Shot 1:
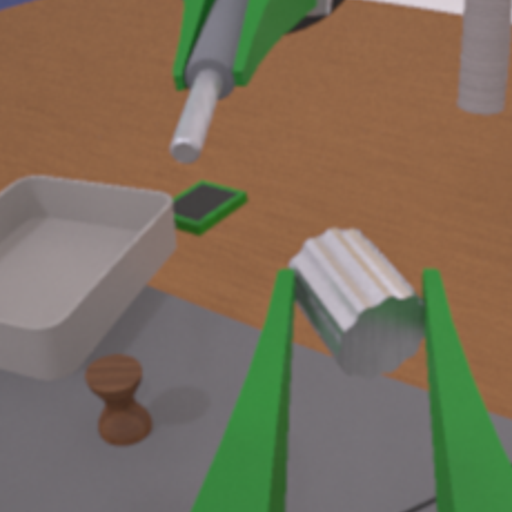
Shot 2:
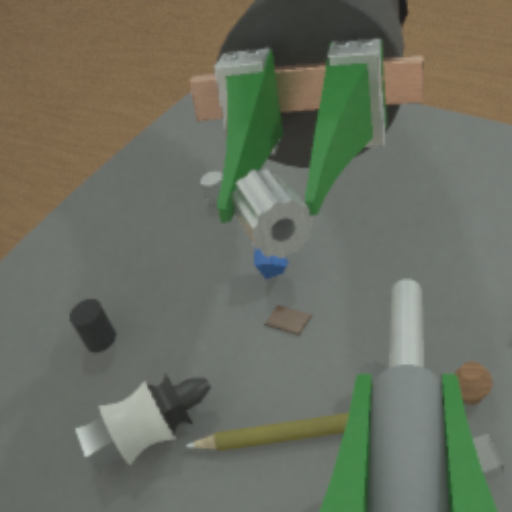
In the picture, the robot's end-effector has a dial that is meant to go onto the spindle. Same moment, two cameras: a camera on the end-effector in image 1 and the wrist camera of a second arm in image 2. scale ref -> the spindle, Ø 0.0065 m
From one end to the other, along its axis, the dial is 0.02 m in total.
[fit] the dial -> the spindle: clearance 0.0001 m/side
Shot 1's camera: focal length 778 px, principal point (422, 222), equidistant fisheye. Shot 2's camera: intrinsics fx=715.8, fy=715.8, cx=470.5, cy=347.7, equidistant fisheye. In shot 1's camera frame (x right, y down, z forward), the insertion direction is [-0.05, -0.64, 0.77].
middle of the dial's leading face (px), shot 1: (330, 268)
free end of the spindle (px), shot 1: (184, 152)
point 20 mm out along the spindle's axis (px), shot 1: (164, 213)
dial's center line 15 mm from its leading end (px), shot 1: (370, 320)
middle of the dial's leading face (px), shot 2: (283, 229)
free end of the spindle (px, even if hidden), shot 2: (406, 290)
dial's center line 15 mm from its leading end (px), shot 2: (264, 203)
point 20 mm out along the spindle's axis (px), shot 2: (406, 241)
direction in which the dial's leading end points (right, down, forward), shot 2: [0.53, 0.59, -0.61]
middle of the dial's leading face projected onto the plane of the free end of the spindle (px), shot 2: (262, 305)
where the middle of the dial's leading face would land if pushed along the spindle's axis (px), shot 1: (336, 160)
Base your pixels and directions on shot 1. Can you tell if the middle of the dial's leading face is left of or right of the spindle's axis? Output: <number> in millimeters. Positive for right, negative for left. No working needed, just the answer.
31.5
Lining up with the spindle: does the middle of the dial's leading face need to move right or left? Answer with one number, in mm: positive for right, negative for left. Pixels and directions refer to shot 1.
-31.5
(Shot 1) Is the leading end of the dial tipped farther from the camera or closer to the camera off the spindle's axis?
farther
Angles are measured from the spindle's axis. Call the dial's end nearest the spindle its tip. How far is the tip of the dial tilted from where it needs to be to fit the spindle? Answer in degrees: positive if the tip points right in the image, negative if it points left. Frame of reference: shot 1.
-26.0°
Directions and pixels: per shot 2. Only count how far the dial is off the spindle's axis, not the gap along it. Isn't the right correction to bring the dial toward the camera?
Yes
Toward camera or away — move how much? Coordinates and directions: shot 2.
9.3 mm toward the camera.
